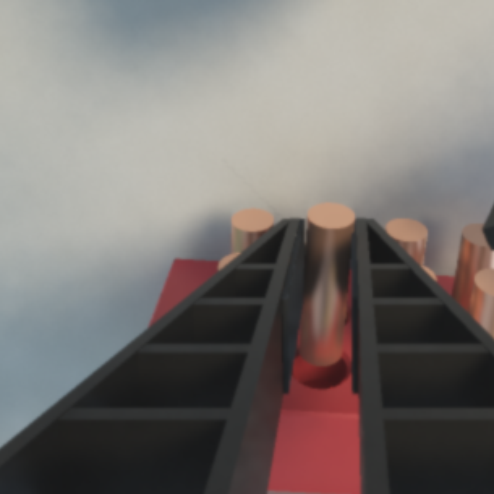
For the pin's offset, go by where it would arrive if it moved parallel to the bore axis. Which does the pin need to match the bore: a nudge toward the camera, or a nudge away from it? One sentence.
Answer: It needs a nudge toward the camera.

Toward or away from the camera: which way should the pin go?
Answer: Toward the camera
